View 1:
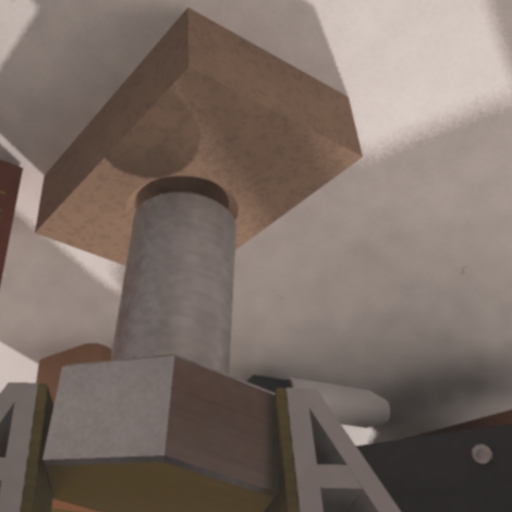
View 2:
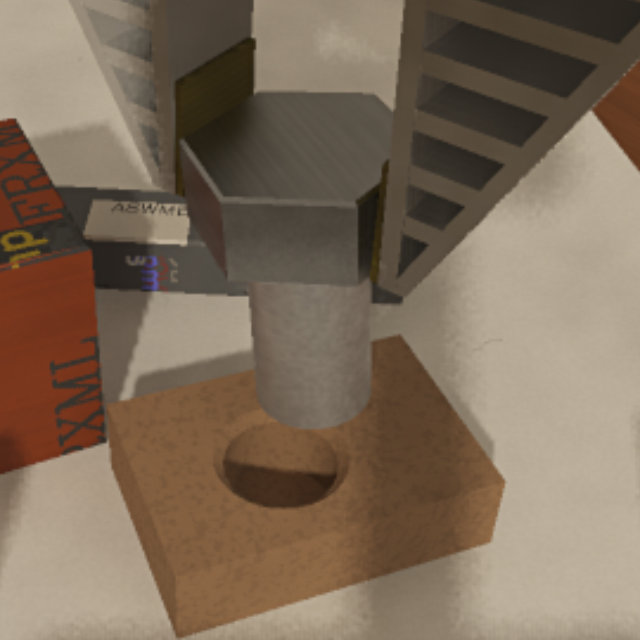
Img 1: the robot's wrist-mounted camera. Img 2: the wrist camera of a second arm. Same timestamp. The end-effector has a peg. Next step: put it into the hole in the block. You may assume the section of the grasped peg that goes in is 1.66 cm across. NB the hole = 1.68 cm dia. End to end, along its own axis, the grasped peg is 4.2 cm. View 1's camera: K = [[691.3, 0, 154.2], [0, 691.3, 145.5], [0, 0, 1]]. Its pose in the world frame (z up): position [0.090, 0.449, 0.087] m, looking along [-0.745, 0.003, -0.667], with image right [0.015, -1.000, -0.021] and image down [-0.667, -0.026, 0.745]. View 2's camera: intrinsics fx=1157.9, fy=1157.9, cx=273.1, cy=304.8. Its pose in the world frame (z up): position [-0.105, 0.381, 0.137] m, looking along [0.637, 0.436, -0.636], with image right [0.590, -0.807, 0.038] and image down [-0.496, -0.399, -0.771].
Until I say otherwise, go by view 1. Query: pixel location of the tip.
[185, 218]

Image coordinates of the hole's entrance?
[181, 211]

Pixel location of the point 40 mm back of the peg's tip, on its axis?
[157, 482]

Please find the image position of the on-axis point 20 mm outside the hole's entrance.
[182, 314]

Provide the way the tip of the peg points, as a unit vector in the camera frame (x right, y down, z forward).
[0.12, -0.75, 0.65]

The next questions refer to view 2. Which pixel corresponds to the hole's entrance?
[281, 455]

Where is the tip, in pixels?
[313, 395]

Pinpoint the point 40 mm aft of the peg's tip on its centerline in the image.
[303, 154]

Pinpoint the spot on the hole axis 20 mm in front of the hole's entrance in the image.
[287, 353]

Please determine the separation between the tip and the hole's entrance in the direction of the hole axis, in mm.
7 mm

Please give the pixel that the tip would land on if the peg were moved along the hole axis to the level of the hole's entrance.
[311, 428]

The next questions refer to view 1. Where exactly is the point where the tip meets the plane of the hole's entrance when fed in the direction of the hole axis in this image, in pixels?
[184, 185]

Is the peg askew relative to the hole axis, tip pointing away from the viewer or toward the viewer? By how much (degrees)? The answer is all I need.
toward, 1 deg

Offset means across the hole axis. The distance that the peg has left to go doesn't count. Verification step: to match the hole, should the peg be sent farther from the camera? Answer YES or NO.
YES

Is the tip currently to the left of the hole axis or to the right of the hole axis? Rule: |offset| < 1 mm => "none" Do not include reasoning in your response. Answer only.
none
